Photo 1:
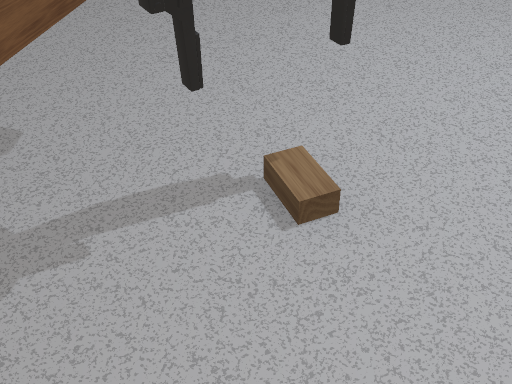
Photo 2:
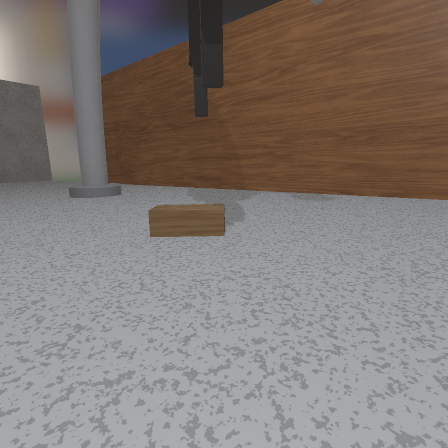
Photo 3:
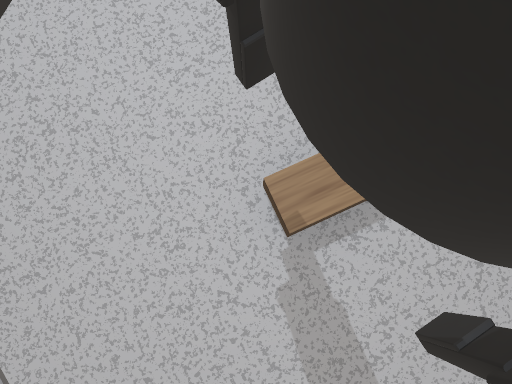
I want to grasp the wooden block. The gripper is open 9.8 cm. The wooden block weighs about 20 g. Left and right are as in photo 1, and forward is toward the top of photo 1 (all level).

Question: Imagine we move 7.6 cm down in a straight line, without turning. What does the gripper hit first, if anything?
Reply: Nothing
